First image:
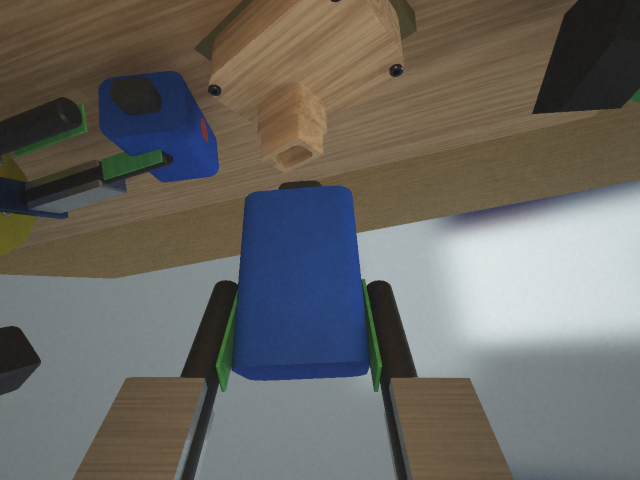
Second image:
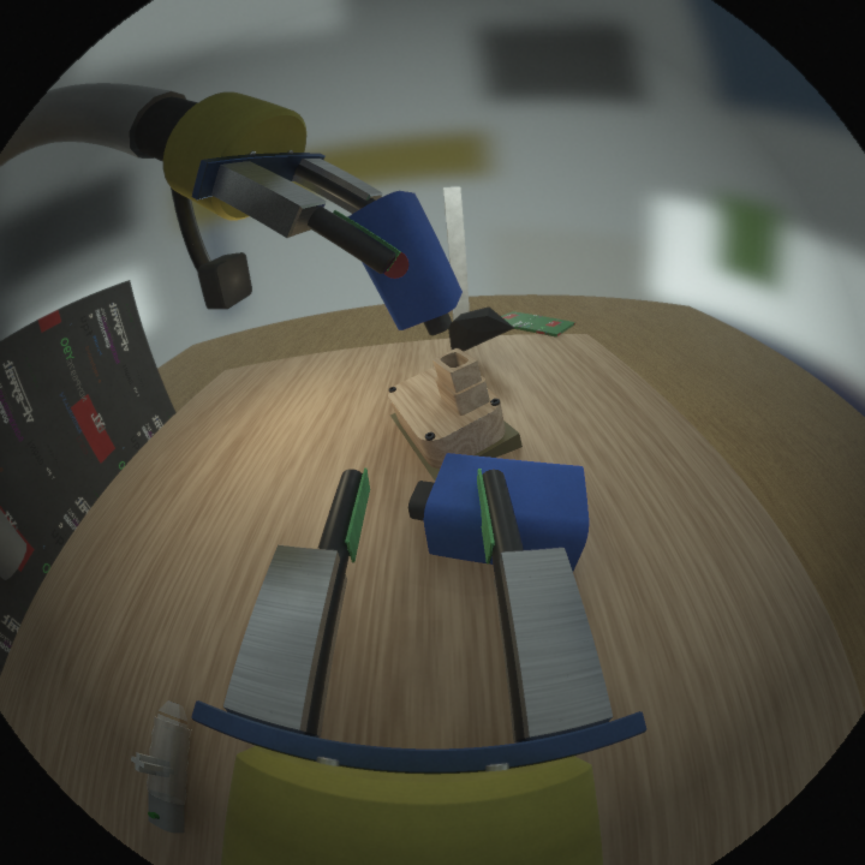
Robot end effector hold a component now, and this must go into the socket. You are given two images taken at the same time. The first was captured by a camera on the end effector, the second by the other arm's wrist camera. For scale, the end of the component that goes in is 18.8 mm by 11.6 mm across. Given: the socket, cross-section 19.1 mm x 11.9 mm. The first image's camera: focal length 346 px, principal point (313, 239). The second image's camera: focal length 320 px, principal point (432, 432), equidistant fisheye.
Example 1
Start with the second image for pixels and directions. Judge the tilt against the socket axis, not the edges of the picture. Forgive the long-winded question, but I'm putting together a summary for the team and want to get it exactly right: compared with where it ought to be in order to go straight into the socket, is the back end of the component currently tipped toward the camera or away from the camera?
Away

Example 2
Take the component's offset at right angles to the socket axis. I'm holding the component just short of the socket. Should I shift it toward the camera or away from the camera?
I should shift it toward the camera.

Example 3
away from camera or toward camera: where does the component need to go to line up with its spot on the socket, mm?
toward camera, 5 mm

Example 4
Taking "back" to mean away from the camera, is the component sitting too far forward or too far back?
too far back

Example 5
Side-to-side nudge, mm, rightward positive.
2 mm

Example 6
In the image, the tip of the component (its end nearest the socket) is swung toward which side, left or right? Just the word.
right

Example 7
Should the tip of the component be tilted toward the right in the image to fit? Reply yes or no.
no
